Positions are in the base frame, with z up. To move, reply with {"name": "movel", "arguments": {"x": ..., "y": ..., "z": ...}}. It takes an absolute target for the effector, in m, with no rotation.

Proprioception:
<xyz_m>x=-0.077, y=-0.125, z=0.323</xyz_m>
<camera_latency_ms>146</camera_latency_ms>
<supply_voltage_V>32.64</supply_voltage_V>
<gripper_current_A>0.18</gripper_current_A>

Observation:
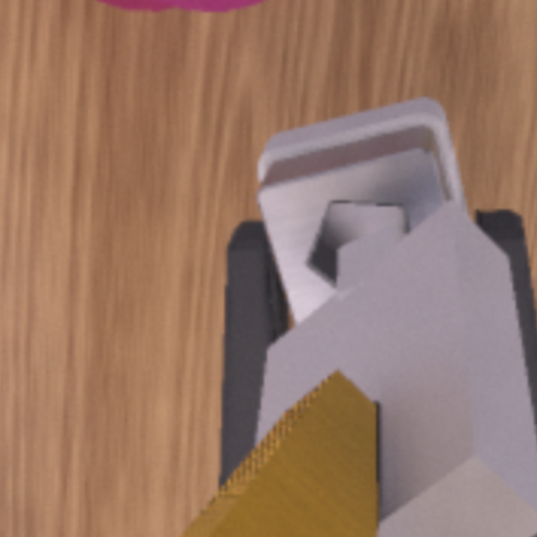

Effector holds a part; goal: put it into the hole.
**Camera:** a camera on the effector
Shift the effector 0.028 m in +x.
{"name": "movel", "arguments": {"x": -0.049, "y": -0.125, "z": 0.323}}
